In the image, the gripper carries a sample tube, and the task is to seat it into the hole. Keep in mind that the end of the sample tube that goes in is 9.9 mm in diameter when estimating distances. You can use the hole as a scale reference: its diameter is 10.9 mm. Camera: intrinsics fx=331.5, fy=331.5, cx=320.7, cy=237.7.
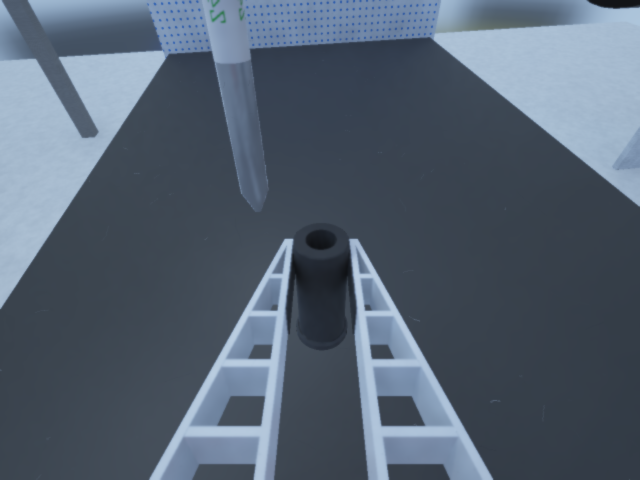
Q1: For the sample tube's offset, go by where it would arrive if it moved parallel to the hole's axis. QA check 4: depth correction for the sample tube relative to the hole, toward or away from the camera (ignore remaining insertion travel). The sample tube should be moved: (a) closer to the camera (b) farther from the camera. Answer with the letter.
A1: a

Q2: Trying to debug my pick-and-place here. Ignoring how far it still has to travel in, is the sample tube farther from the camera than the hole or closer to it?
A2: Farther

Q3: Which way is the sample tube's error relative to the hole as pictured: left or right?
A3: Left

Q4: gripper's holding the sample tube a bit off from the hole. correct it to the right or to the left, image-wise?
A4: to the right
